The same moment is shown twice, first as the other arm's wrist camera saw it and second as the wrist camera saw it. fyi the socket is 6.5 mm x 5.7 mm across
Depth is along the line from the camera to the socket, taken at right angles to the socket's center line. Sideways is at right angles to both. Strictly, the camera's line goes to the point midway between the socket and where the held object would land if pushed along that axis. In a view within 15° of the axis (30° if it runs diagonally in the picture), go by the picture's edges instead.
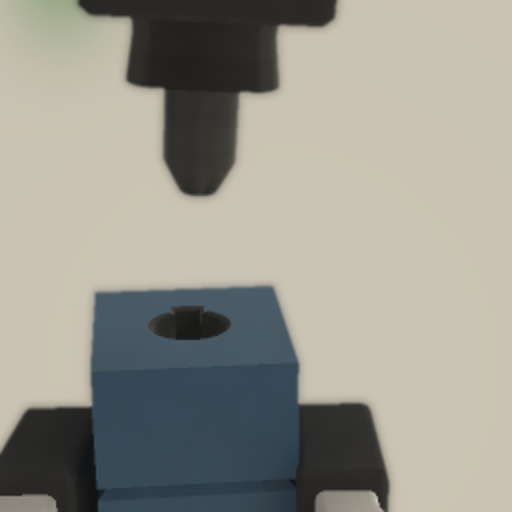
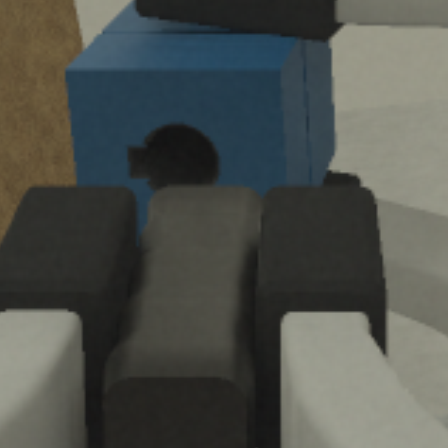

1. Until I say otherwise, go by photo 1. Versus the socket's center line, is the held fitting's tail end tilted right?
yes
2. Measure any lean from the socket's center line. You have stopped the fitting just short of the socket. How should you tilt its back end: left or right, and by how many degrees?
Left, 3.2°
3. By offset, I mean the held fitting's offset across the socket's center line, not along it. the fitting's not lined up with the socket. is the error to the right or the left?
to the right
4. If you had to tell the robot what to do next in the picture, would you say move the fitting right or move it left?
I'd say move it left.
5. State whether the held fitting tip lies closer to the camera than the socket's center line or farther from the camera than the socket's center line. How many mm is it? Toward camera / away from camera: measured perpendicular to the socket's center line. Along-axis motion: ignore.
closer, 5.3 mm
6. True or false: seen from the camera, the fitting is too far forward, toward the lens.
True
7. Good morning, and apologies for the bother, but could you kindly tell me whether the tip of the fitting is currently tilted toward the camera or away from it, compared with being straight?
Away
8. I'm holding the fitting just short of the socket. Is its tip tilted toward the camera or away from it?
Away from the camera.
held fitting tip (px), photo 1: [198, 188]
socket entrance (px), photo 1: [189, 324]
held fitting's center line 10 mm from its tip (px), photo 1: [203, 44]
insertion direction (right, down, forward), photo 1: [0.00, 0.92, 0.40]
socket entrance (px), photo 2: [179, 162]
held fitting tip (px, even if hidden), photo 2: [214, 216]
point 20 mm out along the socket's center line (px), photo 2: [107, 271]
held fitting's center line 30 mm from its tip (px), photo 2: [184, 407]
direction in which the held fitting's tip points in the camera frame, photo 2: [-0.02, -0.29, 0.96]
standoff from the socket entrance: 12.0 mm
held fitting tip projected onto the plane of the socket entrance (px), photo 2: [248, 155]
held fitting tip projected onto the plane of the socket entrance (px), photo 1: [202, 351]
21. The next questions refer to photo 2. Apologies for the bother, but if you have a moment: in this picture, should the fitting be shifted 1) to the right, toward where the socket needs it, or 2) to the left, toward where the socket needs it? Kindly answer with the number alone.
2
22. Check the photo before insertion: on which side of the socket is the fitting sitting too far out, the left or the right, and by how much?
The right, 4.1 mm
